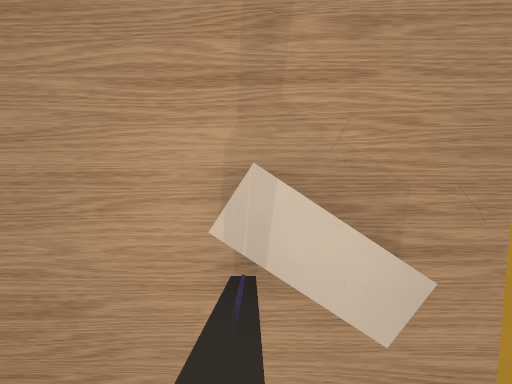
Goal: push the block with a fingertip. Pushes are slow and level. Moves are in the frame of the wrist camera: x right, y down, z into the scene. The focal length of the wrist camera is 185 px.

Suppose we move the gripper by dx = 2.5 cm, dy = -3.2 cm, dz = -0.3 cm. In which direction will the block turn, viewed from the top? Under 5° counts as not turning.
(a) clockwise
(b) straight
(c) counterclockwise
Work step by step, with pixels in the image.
The push goes from [243, 285] to [286, 230].
In the image, it goes mostly up.
The center of mass is at [314, 247]. Projected to the push's height, it's at [310, 243].
The push's line passes left of the center of mass.
Pushing up, left of the center of mass, turns it clockwise.
Answer: a
